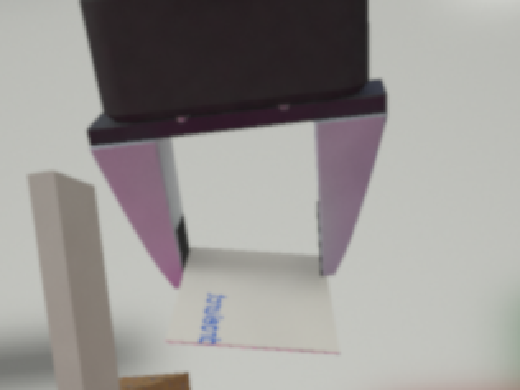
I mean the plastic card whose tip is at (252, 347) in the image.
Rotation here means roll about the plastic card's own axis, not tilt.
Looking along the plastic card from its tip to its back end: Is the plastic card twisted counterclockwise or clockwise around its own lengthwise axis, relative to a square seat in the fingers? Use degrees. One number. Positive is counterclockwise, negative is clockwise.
-10
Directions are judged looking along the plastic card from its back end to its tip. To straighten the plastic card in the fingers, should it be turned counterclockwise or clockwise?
clockwise
